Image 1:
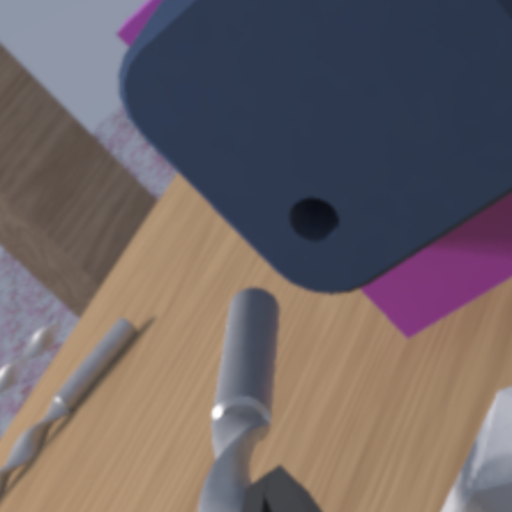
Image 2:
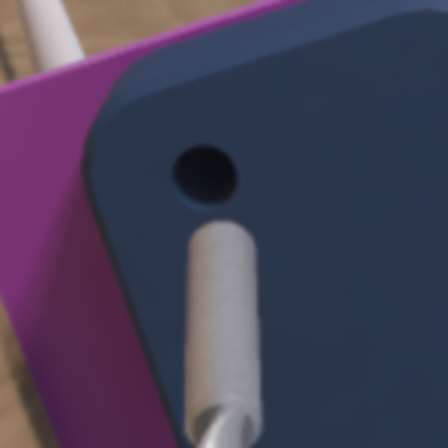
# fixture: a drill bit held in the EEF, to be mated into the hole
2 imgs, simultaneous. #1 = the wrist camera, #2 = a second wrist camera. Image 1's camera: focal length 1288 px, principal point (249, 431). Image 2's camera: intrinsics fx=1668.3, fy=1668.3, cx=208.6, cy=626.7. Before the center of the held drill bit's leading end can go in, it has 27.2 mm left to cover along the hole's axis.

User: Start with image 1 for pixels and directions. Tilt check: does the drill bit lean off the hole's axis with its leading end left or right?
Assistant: left

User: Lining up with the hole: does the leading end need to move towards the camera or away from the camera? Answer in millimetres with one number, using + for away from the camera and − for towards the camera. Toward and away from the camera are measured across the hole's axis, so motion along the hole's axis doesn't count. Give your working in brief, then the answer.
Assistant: Image 1: leading end at (254, 308), hole at (314, 219)
Image 2: leading end at (221, 248), hole at (204, 177)
Let g be the gap along the axis, d the offset away from image 1's camera, and s the offset to the right in image 1
s ≈ -3.3 mm
In image 1 it looks 13.1 mm out along the axis: 0.55 g + 0.83 d + 0.01 s = 13.1
In image 2 it looks 3.5 mm across the axis (right is positive): -0.9 d - 0.44 s = 3.5
Solving: g = 27.3 mm, d = -2.3 mm
So: 2.3

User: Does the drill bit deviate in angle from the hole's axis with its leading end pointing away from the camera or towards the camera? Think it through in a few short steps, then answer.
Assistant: Leading end at (254, 308)
30 mm back along its center line: (240, 430)
If it were straight, that would be at (194, 463)
The difference has a component of 40.9 px towards the camera
At about 6.49 px/mm, that's 40.9 / 6.49 = 6.3 mm
Its tail end leans asin(6.3 / 30) = 12° that way, so its leading end points away from the camera
So: away

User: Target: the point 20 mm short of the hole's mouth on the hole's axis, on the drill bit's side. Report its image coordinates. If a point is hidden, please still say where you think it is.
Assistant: (285, 298)

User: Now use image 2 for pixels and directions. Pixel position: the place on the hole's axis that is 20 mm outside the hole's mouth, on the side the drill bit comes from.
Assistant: (188, 233)

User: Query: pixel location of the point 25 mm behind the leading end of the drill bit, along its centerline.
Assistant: (222, 403)

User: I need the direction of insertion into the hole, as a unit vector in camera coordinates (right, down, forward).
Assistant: [0.08, -0.51, 0.86]

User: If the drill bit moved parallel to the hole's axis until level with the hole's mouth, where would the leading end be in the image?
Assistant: (239, 170)

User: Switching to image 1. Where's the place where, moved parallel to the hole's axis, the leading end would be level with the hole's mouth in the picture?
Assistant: (297, 199)

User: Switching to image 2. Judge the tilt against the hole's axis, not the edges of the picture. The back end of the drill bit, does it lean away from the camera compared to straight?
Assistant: Yes

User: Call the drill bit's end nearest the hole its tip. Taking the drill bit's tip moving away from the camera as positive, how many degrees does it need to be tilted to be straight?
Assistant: 12°
